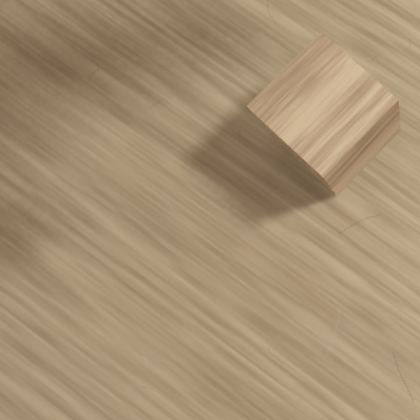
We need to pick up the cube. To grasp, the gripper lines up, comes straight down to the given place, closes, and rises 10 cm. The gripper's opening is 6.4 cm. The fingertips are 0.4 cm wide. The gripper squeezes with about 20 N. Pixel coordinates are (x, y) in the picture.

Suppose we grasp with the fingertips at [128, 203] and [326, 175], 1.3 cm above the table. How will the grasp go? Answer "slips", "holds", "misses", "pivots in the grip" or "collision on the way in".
collision on the way in
